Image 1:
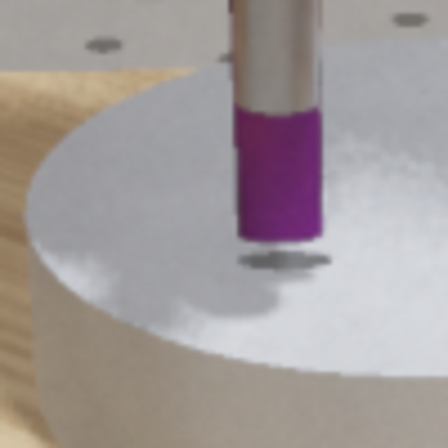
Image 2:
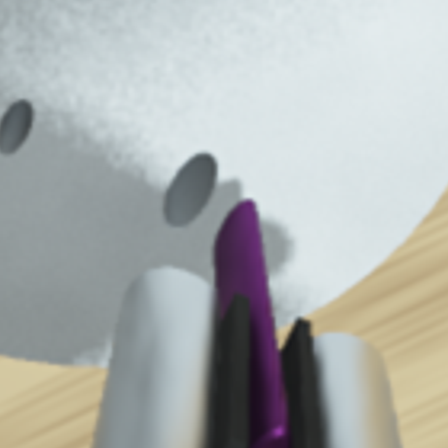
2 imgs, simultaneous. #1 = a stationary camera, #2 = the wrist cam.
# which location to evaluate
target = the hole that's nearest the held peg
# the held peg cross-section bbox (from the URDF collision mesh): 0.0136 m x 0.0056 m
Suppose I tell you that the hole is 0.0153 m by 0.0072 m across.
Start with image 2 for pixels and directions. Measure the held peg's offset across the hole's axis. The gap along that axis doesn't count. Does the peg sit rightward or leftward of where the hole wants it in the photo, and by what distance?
Rightward, 7.0 mm
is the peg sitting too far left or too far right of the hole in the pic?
too far right
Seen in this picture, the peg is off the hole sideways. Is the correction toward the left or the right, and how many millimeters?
Toward the left, 7.0 mm
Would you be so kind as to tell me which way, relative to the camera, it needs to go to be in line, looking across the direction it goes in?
Toward the camera
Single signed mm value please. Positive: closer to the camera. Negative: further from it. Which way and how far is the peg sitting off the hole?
-3.6
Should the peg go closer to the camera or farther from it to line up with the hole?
Closer
